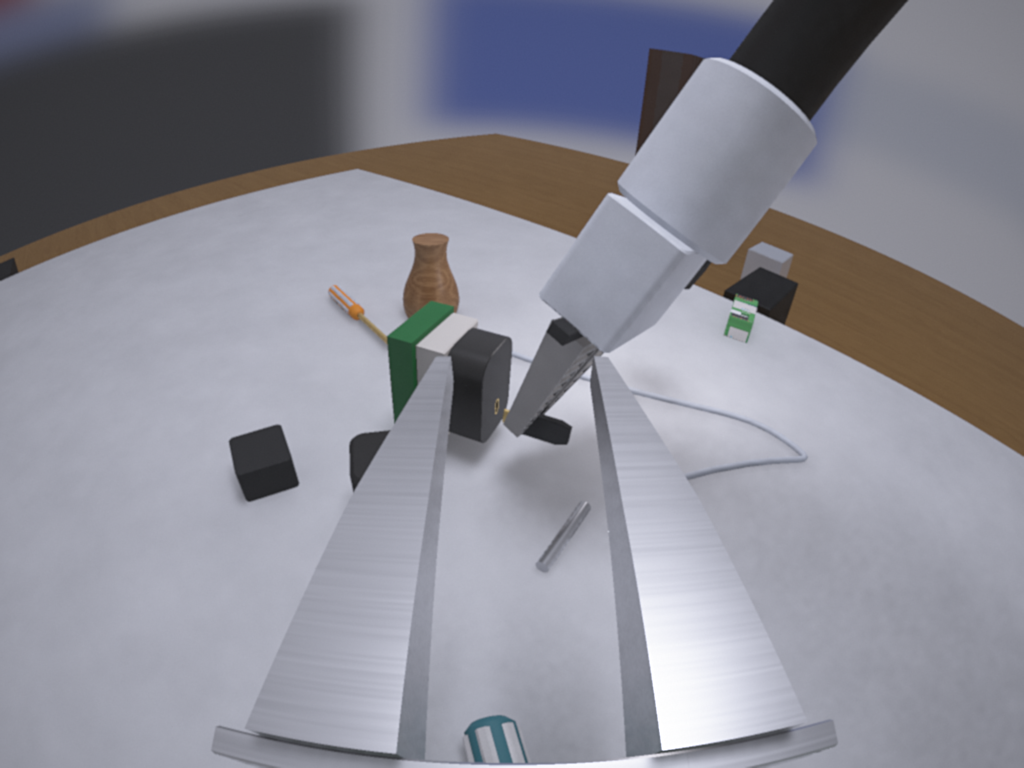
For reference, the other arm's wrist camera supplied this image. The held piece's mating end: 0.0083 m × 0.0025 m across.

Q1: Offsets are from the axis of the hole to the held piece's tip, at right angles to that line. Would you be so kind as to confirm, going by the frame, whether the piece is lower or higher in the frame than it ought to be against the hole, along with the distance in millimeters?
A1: Lower, 3.7 mm
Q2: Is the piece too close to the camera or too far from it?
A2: Too close
